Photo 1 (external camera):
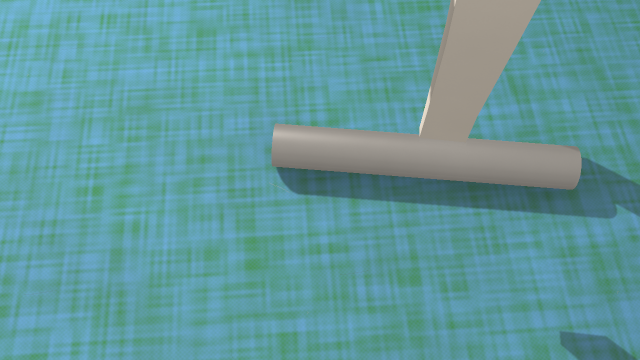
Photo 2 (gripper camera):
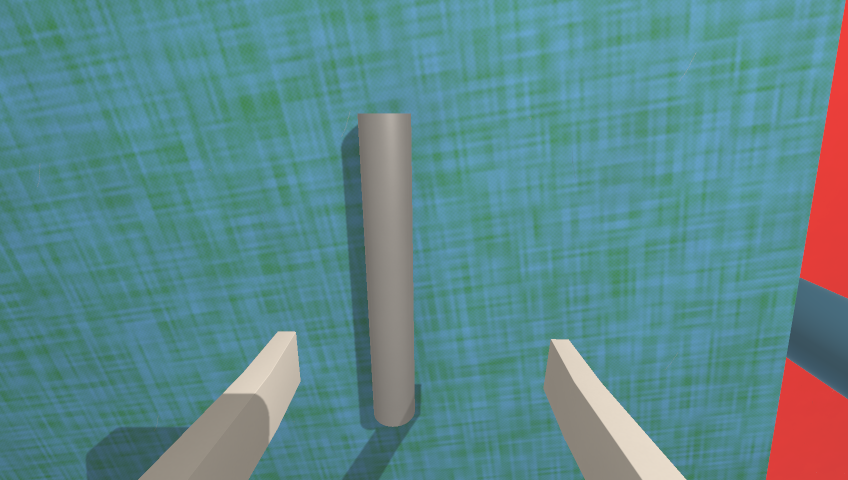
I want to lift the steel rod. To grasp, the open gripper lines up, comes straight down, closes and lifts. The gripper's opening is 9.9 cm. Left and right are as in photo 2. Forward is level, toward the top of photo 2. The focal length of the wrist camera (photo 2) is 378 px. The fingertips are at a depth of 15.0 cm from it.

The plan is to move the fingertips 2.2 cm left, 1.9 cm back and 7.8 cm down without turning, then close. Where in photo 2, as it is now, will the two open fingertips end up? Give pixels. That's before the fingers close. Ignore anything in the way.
(308, 305) and (469, 310)

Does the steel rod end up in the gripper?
Yes.

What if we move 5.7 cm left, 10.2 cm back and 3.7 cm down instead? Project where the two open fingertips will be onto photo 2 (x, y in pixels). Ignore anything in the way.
(240, 467) and (411, 473)

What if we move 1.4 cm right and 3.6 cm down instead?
(351, 312) and (554, 318)

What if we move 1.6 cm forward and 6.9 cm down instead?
(336, 257) and (513, 262)

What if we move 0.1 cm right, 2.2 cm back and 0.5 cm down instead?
(309, 394) and (540, 400)

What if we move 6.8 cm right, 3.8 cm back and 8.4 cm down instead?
(453, 329) and (608, 333)

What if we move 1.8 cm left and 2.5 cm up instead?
(219, 402) and (514, 411)

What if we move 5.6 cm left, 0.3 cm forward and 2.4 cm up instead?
(109, 392) and (402, 401)

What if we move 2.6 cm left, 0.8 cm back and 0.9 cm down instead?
(246, 360) and (476, 366)
